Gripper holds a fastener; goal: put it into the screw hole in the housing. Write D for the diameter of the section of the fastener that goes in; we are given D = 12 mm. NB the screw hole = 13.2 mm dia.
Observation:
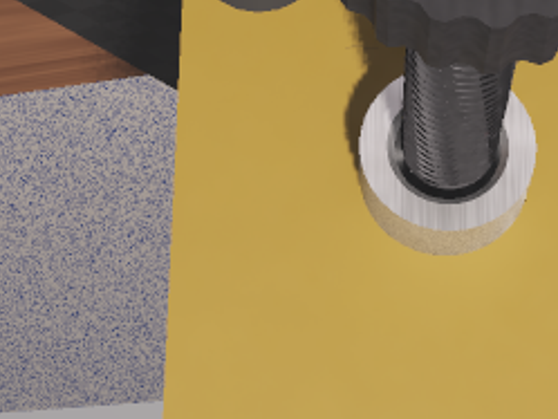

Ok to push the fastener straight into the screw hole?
Yes. It's lined up and straight, so guide it straight in.
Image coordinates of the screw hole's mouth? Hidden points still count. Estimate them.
(447, 145)
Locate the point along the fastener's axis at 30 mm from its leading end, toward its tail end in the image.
(462, 47)
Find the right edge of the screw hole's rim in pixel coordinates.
(500, 153)
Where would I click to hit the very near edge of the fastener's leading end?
(442, 189)
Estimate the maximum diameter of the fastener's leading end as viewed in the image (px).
94 px
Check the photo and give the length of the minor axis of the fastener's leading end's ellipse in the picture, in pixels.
87 px
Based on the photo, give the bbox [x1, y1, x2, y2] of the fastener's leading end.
[402, 102, 495, 189]
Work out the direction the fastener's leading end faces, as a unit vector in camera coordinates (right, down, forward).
[0.00, 0.38, 0.92]
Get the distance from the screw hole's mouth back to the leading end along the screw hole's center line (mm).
1 mm
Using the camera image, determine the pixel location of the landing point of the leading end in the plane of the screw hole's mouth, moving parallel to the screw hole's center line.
(448, 148)
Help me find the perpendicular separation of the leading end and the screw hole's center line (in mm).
0 mm
